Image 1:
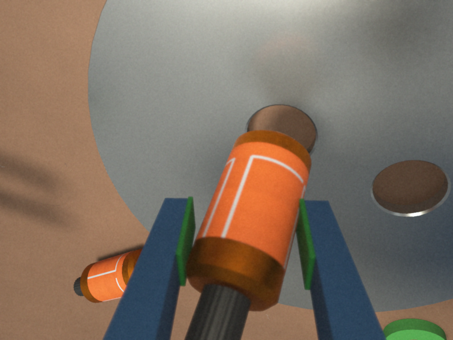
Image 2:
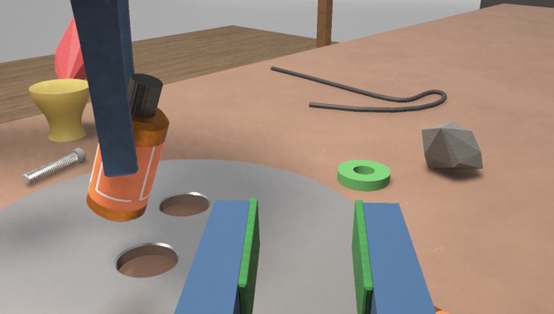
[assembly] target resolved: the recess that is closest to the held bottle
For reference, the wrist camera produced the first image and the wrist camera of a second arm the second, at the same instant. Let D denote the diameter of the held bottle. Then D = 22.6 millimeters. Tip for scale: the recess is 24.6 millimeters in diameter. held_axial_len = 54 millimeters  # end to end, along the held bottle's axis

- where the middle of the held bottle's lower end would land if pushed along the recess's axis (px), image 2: [121, 261]
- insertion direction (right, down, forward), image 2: [-0.01, 0.92, 0.38]
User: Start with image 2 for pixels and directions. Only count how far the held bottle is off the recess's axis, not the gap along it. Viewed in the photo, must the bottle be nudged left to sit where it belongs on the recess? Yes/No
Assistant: No
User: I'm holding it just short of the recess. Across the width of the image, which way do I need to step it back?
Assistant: To the right.
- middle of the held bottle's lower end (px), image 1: [273, 152]
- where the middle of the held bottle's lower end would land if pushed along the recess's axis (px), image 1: [282, 112]
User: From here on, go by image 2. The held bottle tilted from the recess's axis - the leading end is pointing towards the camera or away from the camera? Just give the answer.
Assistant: away
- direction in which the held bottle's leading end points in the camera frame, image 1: [0.31, -0.79, 0.53]
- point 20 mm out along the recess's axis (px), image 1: [273, 170]
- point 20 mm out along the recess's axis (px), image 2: [143, 215]
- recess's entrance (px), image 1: [280, 137]
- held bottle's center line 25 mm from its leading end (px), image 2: [129, 152]
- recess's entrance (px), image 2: [147, 259]
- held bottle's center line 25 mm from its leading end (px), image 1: [248, 228]
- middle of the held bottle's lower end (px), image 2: [115, 207]
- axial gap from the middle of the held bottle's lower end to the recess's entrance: 24.5 mm
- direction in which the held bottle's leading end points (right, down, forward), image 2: [-0.32, 0.85, 0.41]
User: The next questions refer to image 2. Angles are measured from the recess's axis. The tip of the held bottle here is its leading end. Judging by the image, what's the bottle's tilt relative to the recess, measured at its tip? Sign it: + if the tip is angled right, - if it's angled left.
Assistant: -16.5°
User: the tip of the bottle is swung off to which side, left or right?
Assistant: left
